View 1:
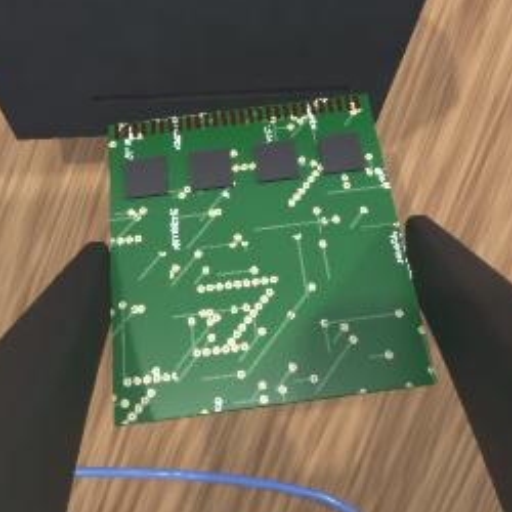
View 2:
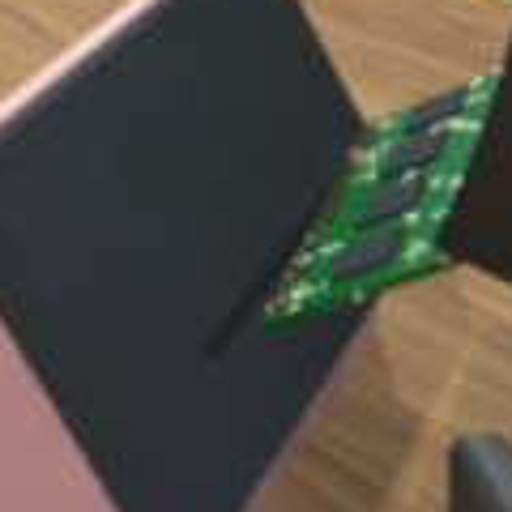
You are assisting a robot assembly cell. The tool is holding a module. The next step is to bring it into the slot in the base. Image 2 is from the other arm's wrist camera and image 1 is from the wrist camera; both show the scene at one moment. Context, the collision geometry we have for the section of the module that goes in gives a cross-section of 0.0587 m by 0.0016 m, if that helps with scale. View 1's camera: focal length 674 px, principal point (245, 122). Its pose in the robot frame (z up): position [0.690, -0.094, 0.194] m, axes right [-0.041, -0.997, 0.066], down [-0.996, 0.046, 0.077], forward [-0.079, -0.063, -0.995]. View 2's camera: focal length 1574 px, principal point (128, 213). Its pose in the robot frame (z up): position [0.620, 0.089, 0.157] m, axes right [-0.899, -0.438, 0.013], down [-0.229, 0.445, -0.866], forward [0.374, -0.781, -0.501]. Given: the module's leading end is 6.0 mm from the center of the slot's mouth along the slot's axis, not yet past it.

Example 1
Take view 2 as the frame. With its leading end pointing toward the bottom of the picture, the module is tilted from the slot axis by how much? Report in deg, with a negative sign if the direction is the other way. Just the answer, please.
1

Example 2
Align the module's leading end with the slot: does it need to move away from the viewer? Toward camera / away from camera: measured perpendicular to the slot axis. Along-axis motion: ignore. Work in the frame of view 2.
no

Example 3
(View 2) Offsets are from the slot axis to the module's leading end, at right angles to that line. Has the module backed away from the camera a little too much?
Yes

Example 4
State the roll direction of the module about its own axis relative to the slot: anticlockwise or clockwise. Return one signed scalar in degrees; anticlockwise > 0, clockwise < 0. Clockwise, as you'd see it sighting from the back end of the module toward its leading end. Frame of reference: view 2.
4

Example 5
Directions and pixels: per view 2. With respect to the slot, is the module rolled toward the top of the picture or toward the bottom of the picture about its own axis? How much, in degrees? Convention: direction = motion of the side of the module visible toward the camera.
down, 4°

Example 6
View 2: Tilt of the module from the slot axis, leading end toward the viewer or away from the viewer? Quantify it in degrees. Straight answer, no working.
toward, 2°
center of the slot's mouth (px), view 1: (225, 94)
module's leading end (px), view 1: (238, 110)
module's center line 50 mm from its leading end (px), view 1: (267, 335)
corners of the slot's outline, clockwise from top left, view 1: (93, 96), (353, 85), (351, 92), (96, 103)
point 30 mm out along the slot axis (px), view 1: (233, 214)
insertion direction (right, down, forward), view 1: [-0.07, -0.87, 0.49]
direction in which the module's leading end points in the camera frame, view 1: [-0.12, -0.86, 0.49]
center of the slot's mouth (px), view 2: (290, 250)
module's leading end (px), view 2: (322, 216)
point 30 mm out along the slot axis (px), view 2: (470, 188)
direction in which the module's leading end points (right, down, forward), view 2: [-0.77, 0.32, 0.56]
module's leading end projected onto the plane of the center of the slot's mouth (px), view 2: (288, 228)
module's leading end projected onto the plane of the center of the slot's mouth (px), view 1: (236, 88)

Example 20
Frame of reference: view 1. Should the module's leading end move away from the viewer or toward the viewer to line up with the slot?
away
